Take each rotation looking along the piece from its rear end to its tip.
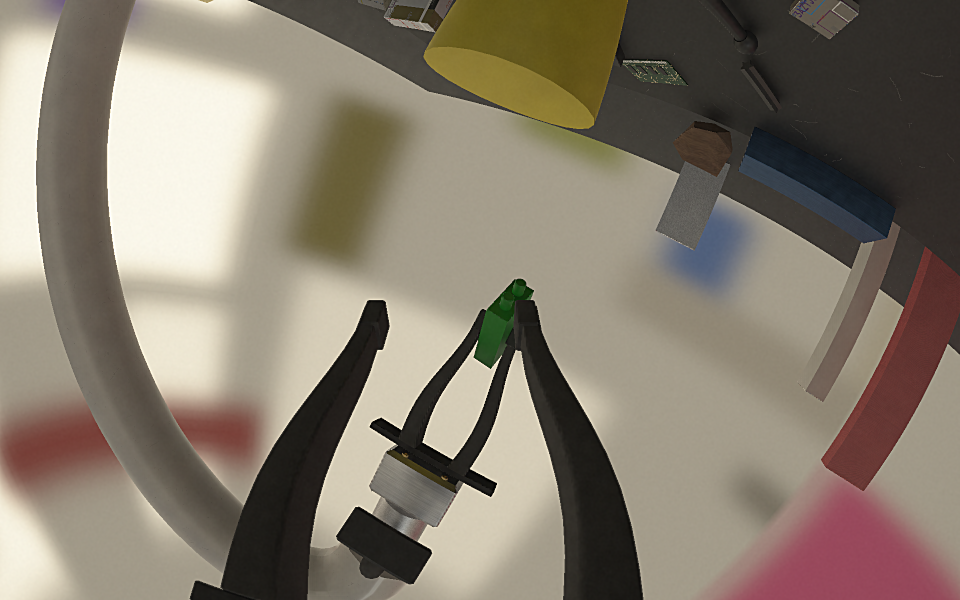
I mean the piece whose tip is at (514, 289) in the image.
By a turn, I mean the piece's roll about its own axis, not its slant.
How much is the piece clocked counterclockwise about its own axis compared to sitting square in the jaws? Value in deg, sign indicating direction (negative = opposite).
+7.1
